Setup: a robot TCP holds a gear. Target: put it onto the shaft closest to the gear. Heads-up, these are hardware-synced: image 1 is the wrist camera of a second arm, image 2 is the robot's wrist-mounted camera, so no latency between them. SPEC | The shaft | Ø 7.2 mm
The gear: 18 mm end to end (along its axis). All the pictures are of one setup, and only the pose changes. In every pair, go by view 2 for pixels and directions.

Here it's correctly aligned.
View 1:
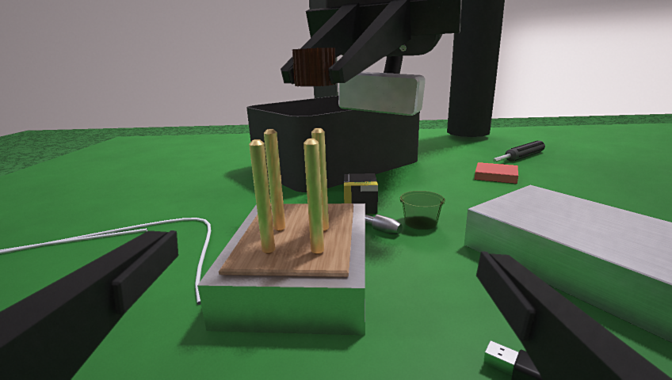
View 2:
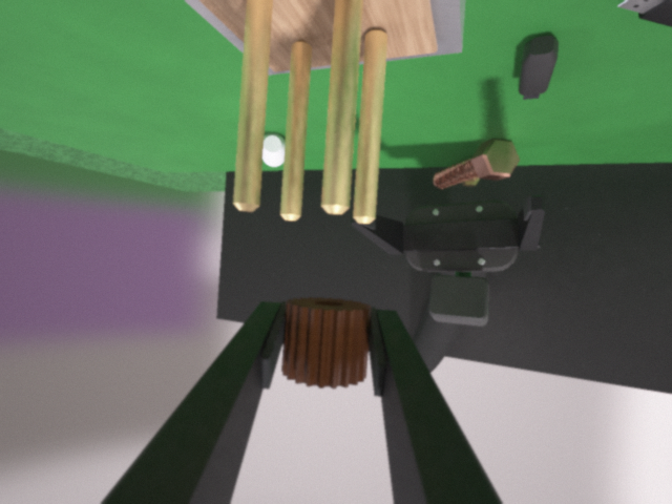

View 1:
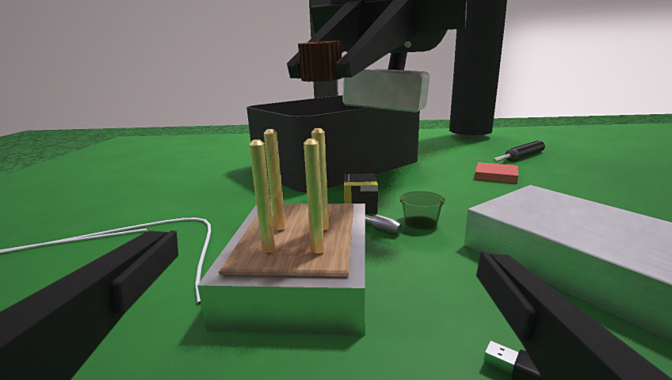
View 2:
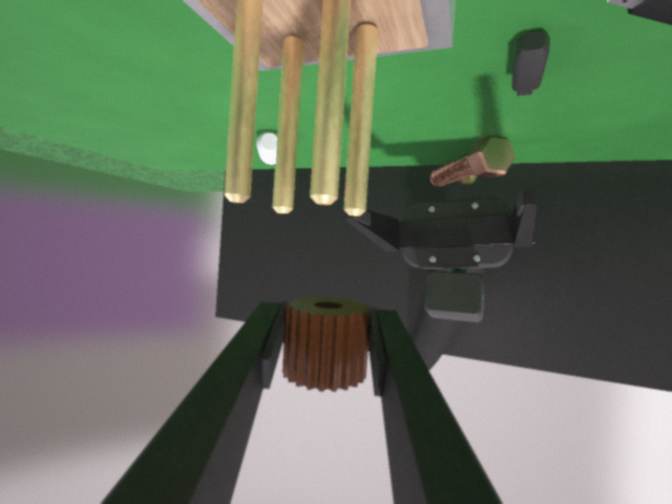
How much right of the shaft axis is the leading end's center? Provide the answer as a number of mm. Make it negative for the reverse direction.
3
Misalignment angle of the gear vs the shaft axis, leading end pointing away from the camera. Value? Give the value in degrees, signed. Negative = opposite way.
-4
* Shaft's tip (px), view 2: [323, 203]
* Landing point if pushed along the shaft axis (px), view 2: [335, 203]

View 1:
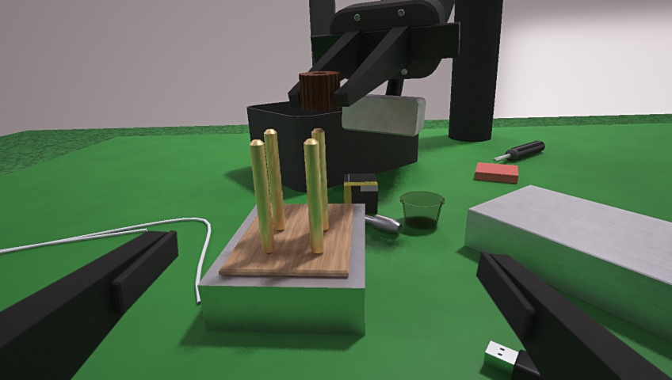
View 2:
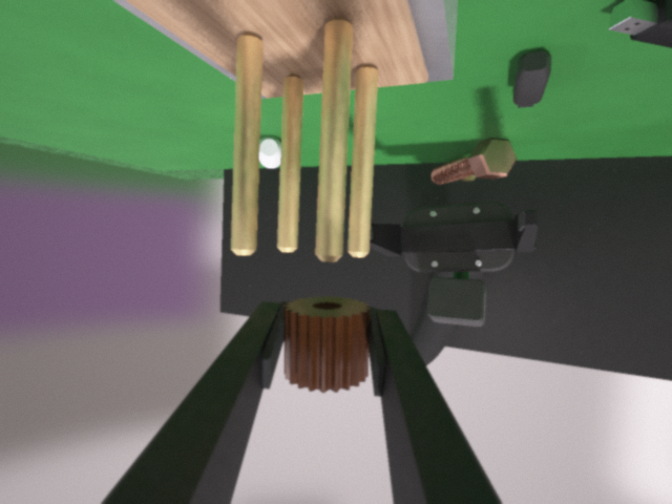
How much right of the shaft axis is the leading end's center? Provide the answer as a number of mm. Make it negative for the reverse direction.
0
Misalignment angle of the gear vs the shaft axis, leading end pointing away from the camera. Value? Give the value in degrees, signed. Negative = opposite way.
-3
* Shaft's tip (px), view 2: [328, 261]
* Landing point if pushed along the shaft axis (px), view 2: [329, 262]

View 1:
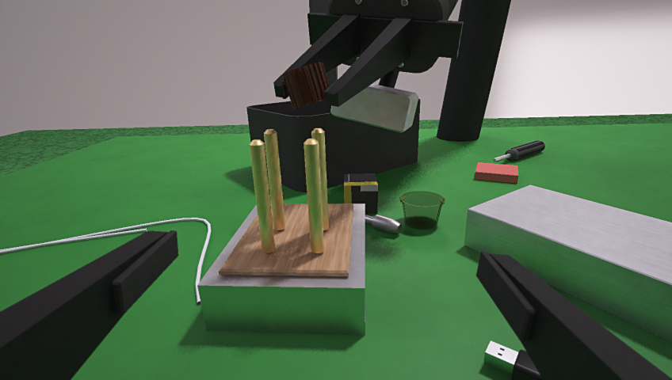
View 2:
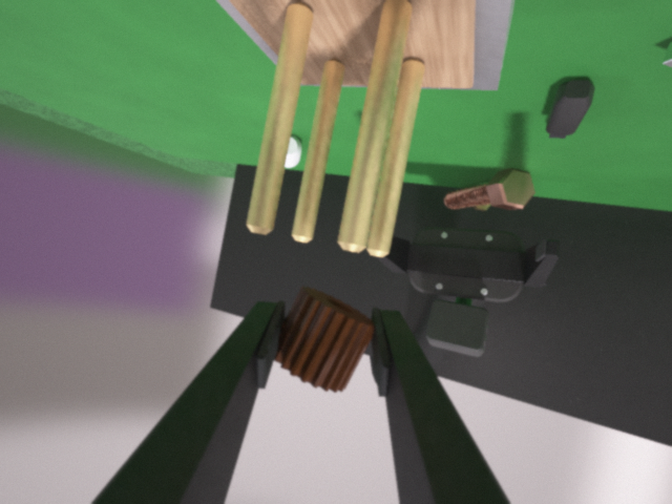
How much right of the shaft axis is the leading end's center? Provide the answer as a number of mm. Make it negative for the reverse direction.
0
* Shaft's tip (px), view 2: [350, 251]
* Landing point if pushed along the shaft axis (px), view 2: [350, 250]

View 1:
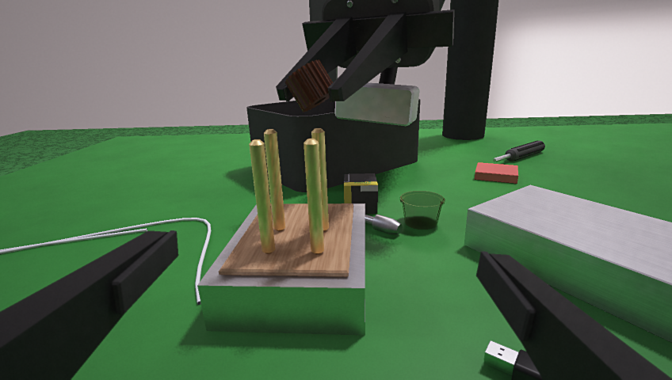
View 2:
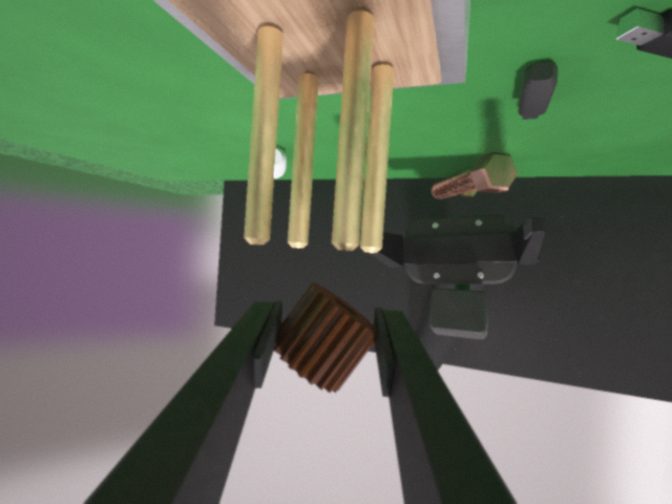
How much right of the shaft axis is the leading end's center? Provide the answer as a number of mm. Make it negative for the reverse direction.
1
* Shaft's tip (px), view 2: [345, 250]
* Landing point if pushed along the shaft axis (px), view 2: [350, 250]

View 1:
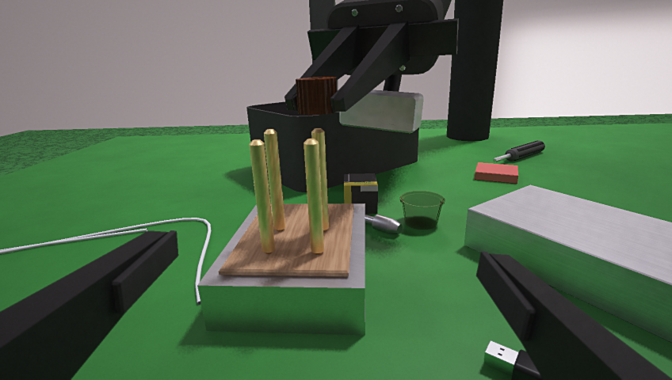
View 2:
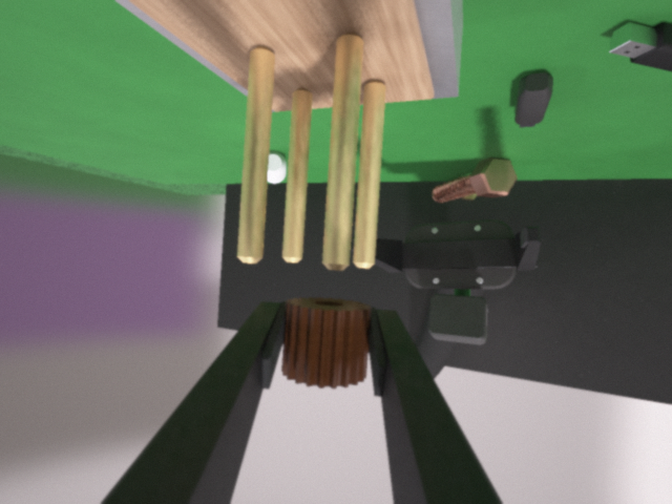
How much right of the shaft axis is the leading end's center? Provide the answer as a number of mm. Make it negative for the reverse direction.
-1
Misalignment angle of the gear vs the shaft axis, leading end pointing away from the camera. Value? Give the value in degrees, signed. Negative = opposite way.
0
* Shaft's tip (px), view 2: [335, 269]
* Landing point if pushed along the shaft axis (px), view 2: [330, 270]
